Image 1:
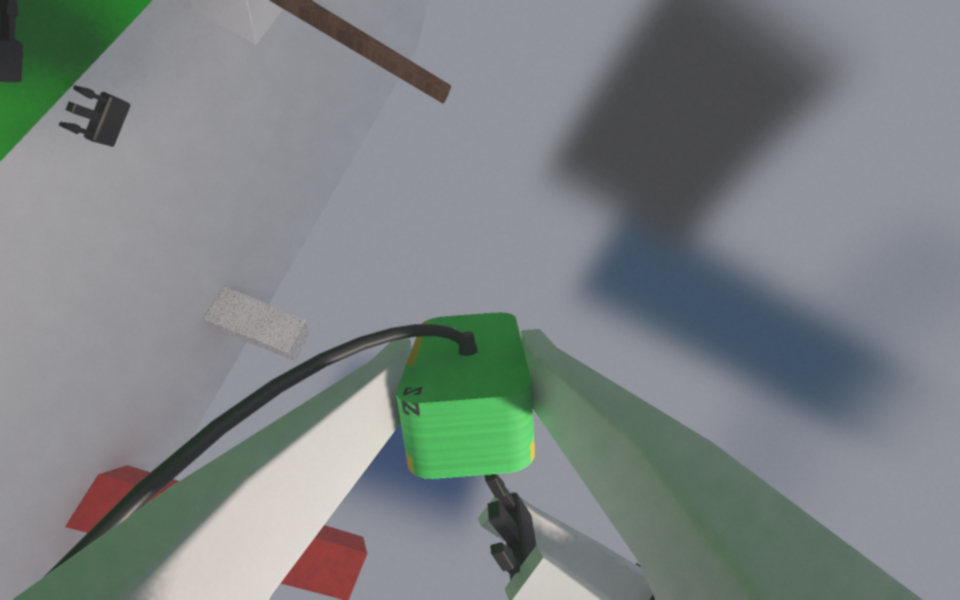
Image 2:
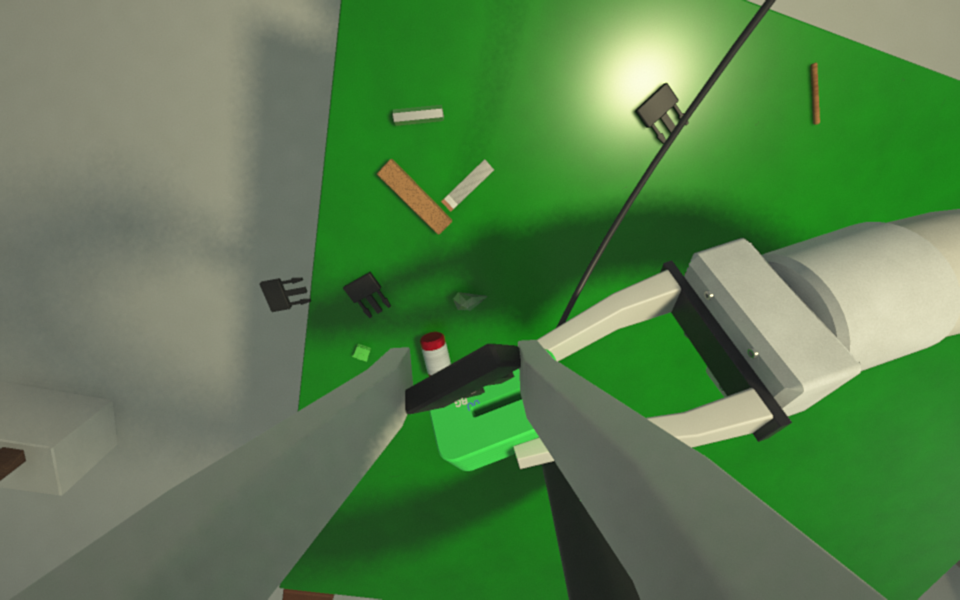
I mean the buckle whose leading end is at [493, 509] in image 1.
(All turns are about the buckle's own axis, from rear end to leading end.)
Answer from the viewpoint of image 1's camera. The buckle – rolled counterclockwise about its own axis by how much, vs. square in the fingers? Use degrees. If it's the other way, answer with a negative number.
-22
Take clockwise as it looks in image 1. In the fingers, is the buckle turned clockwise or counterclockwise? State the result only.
clockwise
